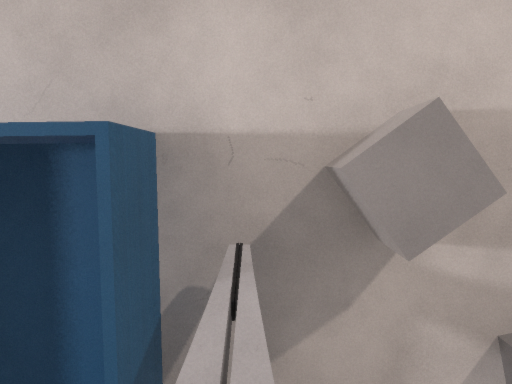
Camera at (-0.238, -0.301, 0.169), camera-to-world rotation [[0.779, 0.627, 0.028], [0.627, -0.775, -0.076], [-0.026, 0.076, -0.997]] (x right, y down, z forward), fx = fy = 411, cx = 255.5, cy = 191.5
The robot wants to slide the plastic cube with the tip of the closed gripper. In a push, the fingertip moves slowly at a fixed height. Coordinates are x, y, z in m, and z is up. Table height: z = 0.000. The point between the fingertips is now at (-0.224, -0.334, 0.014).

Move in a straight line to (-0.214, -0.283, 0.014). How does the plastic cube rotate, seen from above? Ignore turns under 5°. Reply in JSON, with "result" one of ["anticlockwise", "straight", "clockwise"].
{"result": "clockwise"}

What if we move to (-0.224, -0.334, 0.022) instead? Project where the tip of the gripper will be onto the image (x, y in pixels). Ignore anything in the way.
(238, 256)

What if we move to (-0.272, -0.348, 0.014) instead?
(119, 202)

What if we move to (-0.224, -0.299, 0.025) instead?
(301, 181)

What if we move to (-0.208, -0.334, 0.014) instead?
(271, 277)
